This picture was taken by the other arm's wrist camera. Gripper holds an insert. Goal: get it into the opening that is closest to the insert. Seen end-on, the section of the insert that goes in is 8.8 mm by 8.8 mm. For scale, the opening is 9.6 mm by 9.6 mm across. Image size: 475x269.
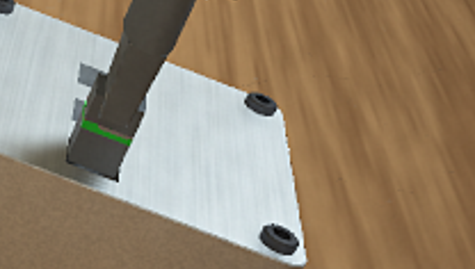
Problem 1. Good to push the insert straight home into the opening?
Yes. It's lined up and straight, so guide it straight in.
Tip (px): [91, 157]
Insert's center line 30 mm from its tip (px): [160, 7]
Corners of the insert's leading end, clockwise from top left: [70, 138], [115, 155], [113, 177], [67, 160]
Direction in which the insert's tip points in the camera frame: [-0.34, 0.84, 0.43]
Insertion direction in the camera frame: [-0.34, 0.84, 0.43]
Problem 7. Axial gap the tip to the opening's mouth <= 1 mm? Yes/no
Yes
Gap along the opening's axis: 0.2 mm
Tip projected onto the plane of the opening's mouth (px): [91, 158]
